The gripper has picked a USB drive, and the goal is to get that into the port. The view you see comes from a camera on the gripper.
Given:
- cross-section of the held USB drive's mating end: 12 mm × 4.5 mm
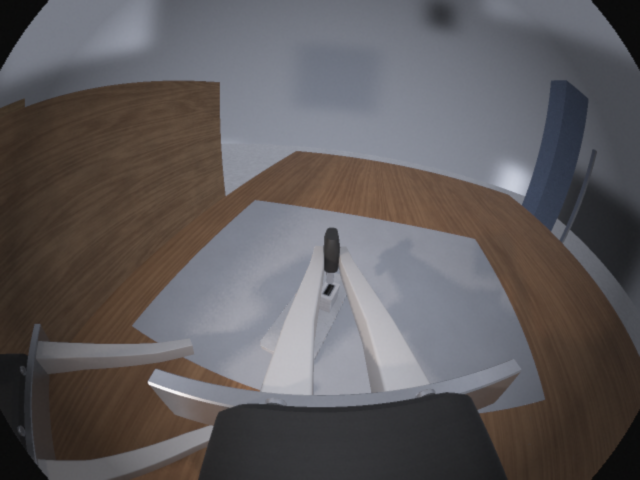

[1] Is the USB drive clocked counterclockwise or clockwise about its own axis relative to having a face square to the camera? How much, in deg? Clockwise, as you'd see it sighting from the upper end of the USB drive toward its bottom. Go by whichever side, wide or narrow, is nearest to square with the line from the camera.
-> 5° counterclockwise
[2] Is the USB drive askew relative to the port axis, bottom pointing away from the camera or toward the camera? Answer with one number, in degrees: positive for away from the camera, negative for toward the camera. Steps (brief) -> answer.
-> If it were straight, the USB drive would be seen about 48° from end-on
It's seen about 46° from end-on
Its upper end leans 48 - 46 = 2° toward the camera, so its bottom points away from the camera
So: 2
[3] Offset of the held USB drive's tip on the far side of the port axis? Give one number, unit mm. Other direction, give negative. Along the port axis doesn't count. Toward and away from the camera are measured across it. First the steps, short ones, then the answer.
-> Bottom at [329, 277], port at [329, 289]
Gap along the axis ≈ 20.6 mm
Pushed straight in, it lands at [326, 297]
Its miss has a component of 7.9 px toward the camera
Scale that way ≈ 0.96 px/mm
Offset = 7.9 / 0.96 = 8.2 mm
So: -8.2
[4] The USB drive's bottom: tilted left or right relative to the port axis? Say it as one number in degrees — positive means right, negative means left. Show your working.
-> Bottom at [329, 277]
30 mm back along its center line: [331, 241]
If it were straight, that would be at [334, 240]
The difference has a component of 2.3 px left
At about 1.67 px/mm, that's 2.3 / 1.67 = 1.4 mm
Its upper end leans asin(1.4 / 30) = 3° that way, so its bottom points right
So: 3
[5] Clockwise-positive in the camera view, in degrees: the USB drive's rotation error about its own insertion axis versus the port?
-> -24°
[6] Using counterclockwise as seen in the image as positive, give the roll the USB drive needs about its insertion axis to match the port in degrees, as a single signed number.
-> -24
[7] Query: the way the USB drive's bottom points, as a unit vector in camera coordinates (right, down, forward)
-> [-0.02, 0.82, 0.58]
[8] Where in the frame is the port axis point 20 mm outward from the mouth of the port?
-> [331, 270]
